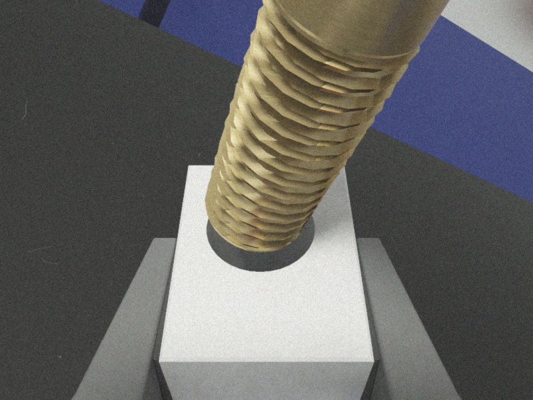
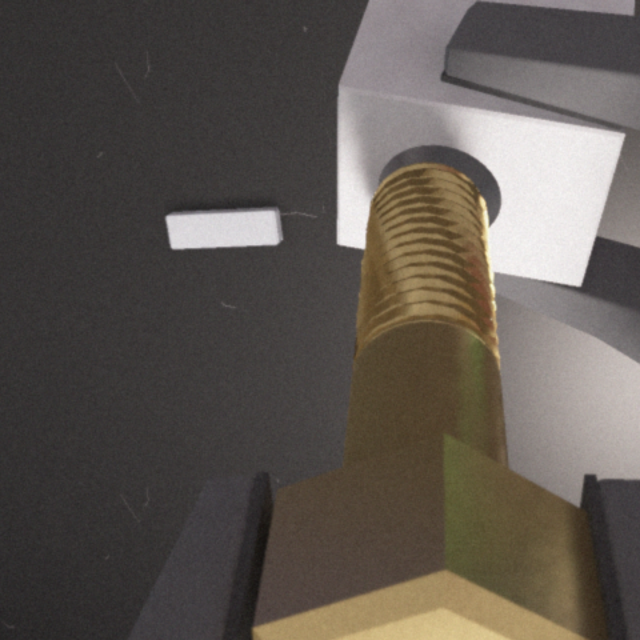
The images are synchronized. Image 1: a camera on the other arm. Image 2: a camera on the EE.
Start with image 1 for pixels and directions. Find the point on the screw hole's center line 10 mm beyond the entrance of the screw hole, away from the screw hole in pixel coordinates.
x=260, y=191
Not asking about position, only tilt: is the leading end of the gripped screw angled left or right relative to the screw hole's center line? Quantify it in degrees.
Left, 15 degrees
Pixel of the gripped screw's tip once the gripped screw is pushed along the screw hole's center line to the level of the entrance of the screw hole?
x=255, y=221
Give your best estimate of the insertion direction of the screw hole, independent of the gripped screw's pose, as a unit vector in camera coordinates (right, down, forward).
[0.00, 0.67, 0.74]
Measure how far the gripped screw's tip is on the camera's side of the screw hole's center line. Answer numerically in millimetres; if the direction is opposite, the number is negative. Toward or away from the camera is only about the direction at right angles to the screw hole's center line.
-1
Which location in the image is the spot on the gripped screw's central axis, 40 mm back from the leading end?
x=331, y=40
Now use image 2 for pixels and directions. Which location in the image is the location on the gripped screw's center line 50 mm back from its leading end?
x=426, y=401
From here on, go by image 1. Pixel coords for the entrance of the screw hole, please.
x=260, y=226
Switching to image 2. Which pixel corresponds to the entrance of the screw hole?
x=439, y=196
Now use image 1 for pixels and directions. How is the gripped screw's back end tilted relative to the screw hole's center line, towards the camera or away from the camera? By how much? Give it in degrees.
Towards, 8 degrees
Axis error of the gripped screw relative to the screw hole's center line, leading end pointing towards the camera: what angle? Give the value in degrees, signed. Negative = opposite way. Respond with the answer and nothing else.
-8
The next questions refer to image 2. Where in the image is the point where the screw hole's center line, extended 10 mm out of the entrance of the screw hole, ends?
x=429, y=237
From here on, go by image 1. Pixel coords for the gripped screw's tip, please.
x=254, y=208
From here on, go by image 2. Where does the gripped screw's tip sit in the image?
x=427, y=214
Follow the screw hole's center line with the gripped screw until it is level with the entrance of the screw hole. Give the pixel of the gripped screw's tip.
x=431, y=199
